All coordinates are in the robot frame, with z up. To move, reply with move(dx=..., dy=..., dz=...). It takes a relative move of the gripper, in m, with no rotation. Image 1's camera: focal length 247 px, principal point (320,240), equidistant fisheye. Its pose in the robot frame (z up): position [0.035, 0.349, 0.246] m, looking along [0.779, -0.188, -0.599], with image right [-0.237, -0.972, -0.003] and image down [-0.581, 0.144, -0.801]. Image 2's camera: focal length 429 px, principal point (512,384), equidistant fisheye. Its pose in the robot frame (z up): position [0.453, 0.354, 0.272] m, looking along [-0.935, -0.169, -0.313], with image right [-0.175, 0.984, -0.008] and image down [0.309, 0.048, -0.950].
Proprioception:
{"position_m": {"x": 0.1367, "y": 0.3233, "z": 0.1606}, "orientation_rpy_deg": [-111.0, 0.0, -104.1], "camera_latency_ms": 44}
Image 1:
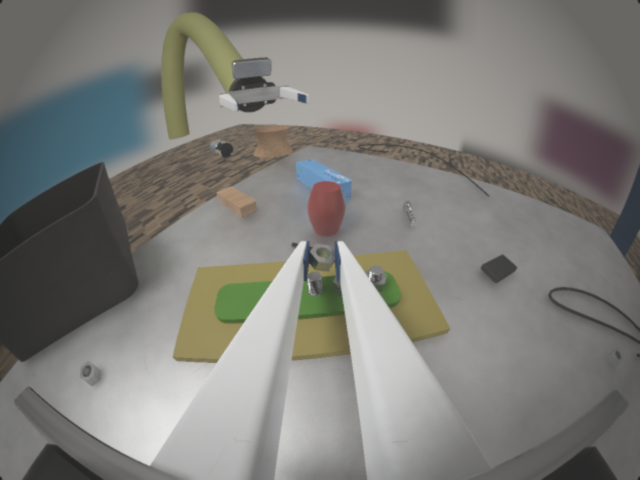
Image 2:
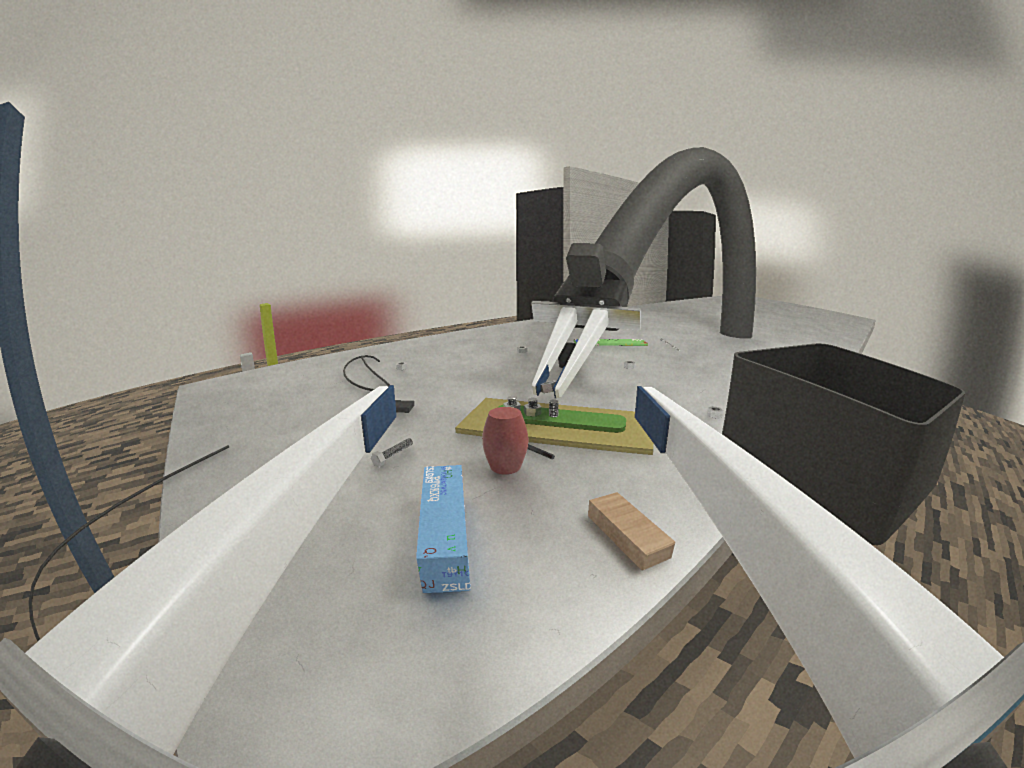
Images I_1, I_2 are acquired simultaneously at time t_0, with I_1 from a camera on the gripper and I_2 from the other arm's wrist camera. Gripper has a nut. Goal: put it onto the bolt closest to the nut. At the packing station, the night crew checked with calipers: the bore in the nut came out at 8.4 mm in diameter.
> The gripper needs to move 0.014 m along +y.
move(dx=0.0000, dy=0.0140, dz=0.0000)
